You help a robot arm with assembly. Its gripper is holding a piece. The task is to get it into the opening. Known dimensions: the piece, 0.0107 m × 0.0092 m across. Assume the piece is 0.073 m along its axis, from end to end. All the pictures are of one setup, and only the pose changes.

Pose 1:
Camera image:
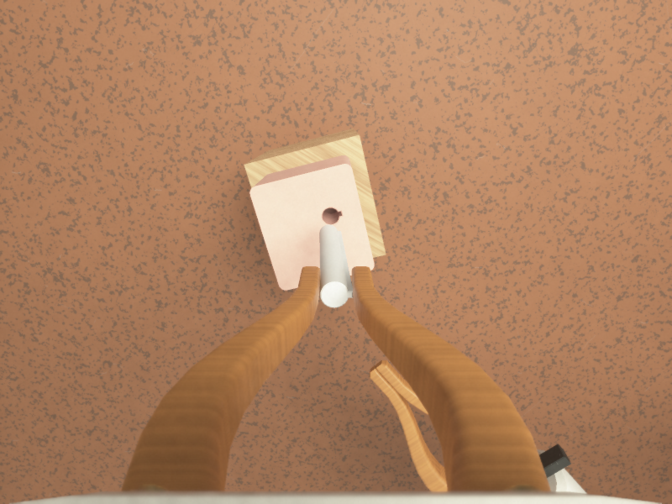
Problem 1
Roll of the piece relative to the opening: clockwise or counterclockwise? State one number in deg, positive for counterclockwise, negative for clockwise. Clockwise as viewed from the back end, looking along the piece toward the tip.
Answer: -14

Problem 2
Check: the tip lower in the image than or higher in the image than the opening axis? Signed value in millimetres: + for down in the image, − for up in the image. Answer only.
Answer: 2.1
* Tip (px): (328, 233)

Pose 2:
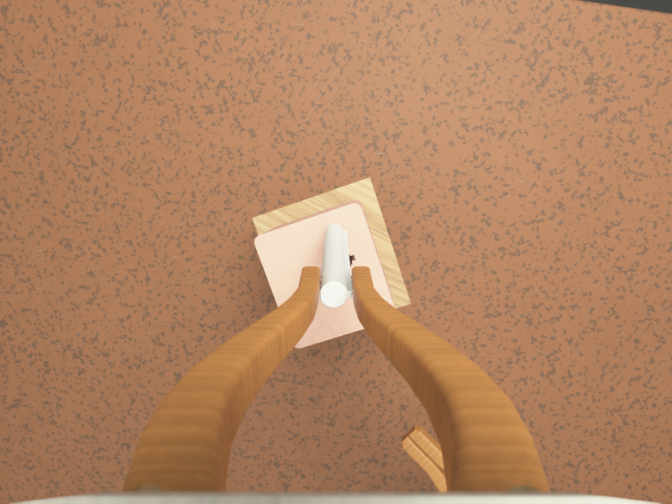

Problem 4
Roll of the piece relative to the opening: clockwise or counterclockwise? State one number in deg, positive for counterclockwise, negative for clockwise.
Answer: -17

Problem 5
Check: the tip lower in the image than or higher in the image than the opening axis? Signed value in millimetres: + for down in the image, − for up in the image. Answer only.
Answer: -14.9
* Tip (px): (334, 232)

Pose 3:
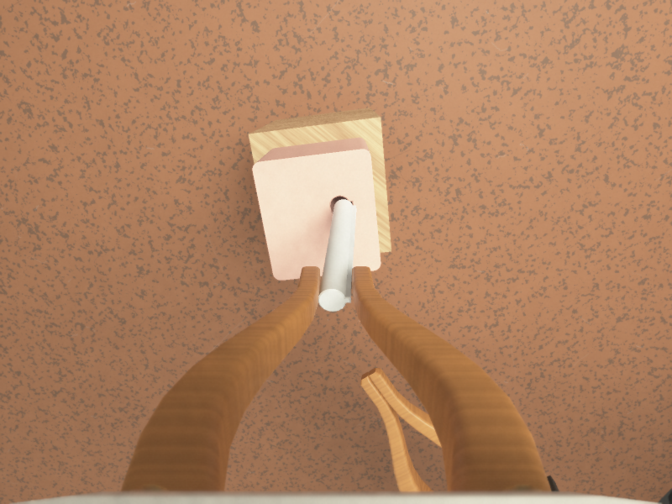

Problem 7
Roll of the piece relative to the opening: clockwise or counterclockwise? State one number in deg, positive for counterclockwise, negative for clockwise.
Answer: -2

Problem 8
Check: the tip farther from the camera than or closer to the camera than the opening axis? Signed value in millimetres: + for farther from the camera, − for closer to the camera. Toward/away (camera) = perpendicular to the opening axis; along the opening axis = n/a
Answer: -0.4
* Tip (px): (343, 207)

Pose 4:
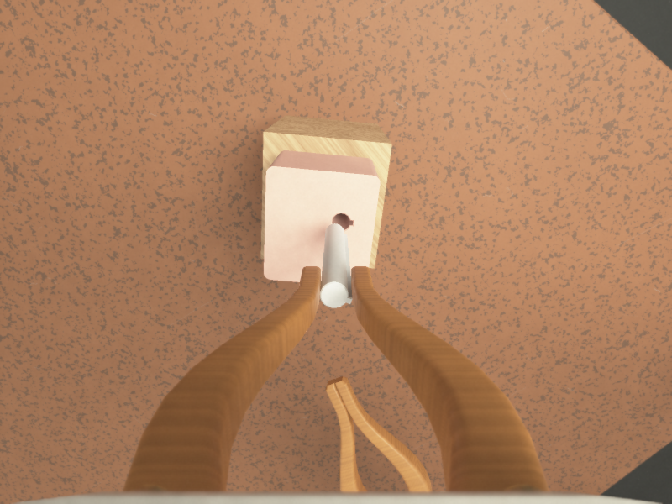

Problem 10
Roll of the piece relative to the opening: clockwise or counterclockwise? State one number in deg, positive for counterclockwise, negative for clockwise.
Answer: -15

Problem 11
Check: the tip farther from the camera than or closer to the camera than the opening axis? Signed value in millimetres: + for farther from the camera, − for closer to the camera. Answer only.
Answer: 0.9
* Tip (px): (334, 232)

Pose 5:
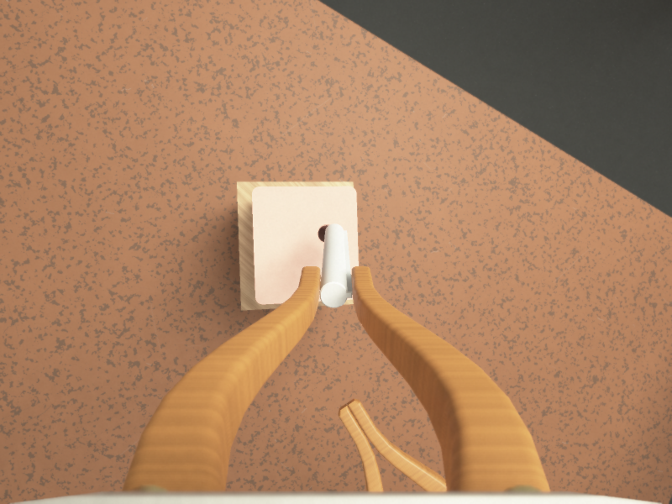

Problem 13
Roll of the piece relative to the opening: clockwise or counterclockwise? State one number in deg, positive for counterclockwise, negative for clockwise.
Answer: 0

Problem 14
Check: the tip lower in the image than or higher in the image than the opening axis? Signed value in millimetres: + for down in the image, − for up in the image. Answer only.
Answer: 0.0
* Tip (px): (334, 232)

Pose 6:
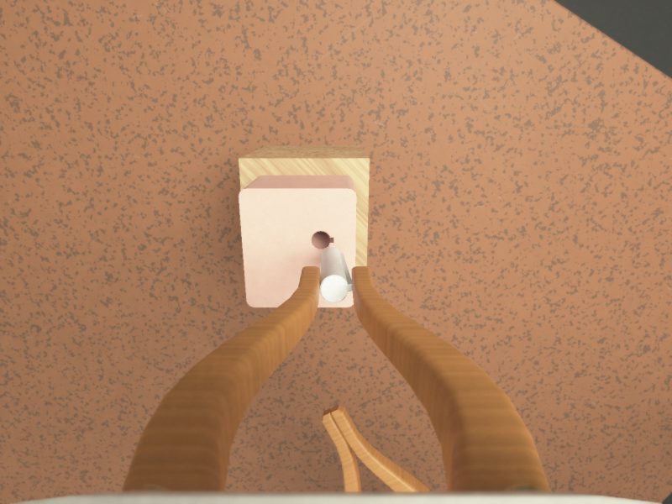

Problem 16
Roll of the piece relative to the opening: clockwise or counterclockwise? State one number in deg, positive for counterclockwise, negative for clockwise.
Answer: 5

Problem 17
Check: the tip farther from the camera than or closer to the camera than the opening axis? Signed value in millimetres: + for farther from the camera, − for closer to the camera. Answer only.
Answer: 6.3
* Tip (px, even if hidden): (330, 255)

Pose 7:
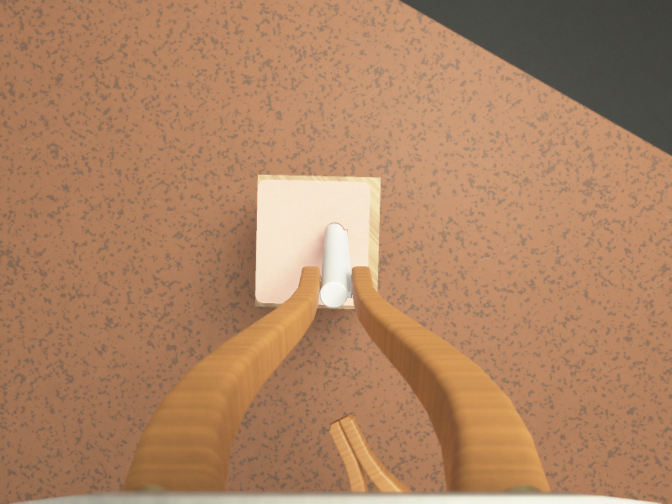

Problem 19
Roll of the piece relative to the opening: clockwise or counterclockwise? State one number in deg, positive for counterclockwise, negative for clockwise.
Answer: 1

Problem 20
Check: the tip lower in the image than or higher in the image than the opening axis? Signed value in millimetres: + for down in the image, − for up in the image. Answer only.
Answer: 0.0
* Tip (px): (334, 232)
